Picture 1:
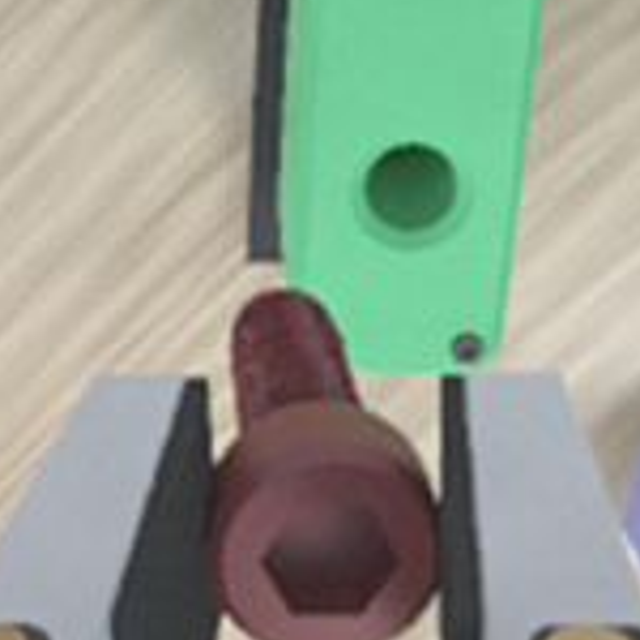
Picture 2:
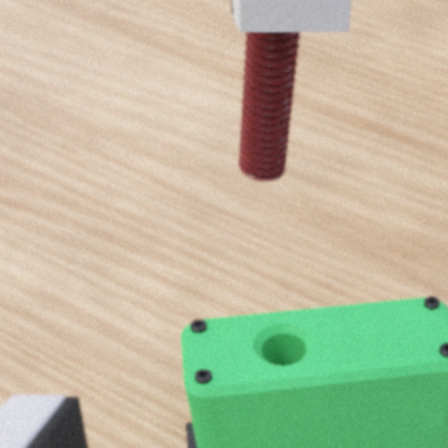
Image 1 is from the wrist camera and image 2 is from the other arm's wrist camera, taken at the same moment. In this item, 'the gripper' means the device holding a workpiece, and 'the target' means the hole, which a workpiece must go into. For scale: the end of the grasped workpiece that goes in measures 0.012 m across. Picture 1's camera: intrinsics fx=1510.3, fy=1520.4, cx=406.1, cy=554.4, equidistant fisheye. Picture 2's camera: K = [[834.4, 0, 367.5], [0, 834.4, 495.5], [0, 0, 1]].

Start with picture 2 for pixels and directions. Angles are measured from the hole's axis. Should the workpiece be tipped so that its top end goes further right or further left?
left

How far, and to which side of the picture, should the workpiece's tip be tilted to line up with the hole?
8° to the right

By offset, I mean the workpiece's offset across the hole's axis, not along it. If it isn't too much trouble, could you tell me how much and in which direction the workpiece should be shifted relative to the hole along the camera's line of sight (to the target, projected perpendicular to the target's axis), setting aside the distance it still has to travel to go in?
18.3 mm toward the camera

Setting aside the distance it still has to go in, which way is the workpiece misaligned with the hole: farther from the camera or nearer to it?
Farther

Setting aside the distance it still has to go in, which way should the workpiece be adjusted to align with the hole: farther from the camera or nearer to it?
Nearer

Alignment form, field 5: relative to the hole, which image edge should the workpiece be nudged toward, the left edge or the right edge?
Right edge

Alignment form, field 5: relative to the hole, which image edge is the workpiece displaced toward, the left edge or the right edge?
Left edge
